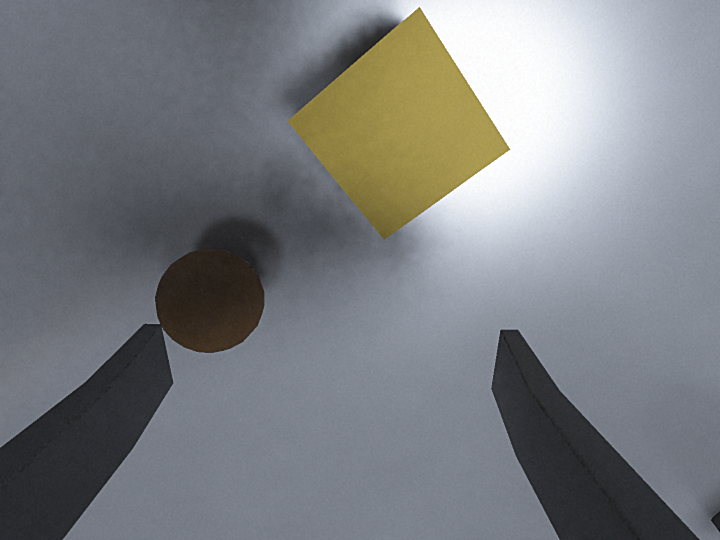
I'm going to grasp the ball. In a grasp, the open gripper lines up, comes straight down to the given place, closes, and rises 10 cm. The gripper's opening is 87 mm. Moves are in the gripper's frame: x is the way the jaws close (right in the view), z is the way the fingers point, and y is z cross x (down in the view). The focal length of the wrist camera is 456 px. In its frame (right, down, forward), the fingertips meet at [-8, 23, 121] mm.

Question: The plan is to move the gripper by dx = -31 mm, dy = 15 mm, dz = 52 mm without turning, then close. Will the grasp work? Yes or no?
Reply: Yes

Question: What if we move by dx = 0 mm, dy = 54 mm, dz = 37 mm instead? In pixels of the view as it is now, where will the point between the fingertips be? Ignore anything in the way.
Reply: [341, 416]

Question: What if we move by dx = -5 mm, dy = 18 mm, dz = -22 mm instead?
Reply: [303, 473]

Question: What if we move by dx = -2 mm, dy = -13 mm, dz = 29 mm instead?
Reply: [331, 266]

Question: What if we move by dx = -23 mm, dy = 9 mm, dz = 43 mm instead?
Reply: [277, 306]

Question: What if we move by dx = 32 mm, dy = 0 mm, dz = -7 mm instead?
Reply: [454, 375]

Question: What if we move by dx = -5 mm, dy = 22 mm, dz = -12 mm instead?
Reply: [308, 451]
